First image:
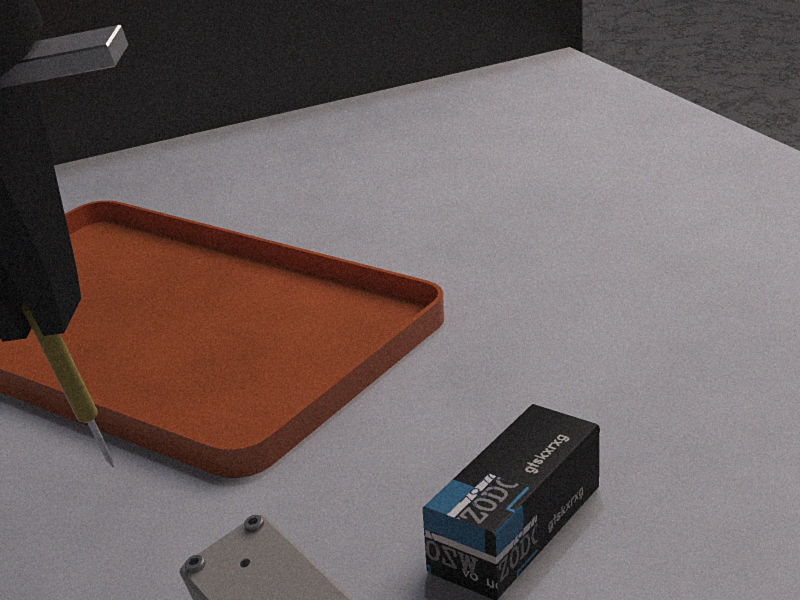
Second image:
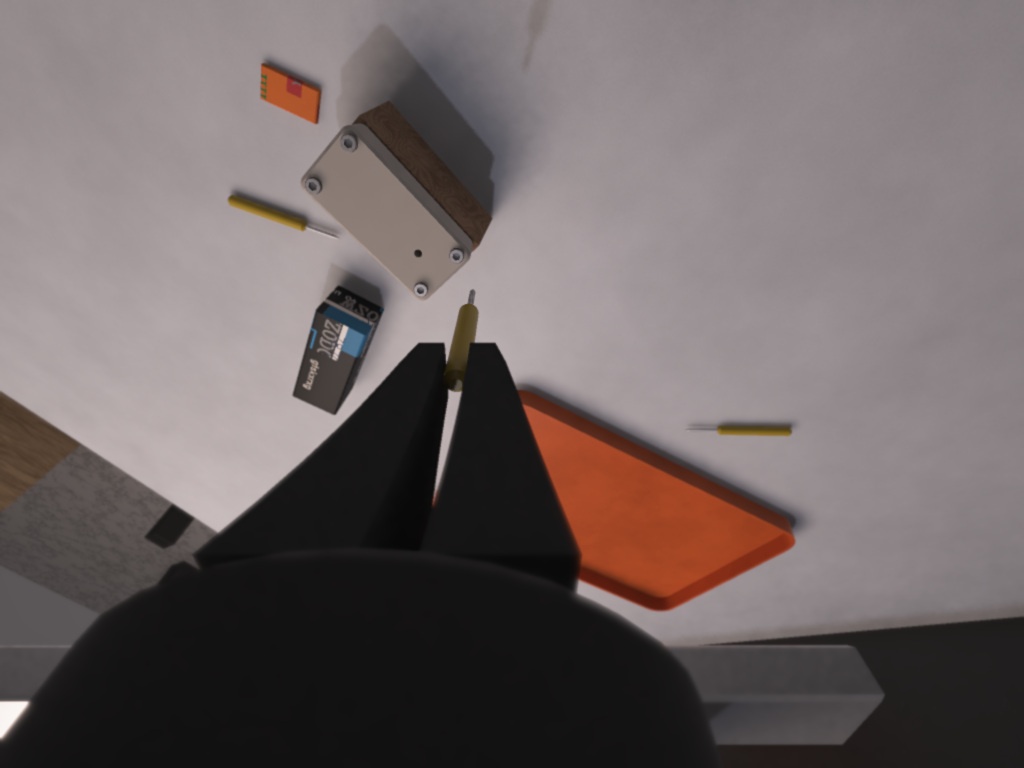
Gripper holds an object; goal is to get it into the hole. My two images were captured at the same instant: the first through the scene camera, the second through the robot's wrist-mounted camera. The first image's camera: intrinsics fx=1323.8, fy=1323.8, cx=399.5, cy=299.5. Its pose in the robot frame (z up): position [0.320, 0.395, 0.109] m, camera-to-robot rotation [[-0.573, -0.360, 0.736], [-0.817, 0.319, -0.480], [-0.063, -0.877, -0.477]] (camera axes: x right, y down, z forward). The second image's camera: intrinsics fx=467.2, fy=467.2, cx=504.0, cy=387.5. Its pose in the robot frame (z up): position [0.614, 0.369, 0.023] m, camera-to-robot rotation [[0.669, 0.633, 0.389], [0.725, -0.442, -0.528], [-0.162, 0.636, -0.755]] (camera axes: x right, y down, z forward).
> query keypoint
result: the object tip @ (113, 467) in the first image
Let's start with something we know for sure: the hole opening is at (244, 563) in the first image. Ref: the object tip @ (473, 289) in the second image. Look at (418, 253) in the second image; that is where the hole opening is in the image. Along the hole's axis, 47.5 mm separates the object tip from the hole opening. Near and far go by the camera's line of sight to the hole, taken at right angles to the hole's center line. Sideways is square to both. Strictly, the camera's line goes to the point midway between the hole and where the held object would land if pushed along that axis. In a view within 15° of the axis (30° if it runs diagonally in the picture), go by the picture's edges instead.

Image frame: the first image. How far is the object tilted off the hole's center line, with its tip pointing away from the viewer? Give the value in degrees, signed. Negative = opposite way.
0.0

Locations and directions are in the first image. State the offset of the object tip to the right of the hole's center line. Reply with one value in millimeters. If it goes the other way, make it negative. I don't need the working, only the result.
-23.4

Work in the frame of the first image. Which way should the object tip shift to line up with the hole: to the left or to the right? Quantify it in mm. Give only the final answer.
23.4 mm right

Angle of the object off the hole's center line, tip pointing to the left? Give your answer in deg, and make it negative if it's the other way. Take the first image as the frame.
0.5

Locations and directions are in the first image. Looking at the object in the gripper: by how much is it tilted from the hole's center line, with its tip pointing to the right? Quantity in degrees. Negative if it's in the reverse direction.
-0.5

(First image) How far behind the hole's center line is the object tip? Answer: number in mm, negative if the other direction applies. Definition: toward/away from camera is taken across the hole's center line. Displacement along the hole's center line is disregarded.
13.5
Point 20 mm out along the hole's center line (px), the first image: (224, 520)
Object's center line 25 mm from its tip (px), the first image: (83, 406)
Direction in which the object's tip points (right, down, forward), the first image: [0.23, 0.79, 0.57]
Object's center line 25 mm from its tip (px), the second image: (467, 317)
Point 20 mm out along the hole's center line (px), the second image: (410, 267)
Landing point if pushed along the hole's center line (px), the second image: (479, 252)
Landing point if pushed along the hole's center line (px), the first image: (166, 571)

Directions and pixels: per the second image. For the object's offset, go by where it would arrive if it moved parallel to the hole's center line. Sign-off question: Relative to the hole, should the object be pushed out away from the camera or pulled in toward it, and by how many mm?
Out away from the camera, 11.0 mm

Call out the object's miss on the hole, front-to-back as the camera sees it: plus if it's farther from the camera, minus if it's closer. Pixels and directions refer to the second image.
-11.0 mm
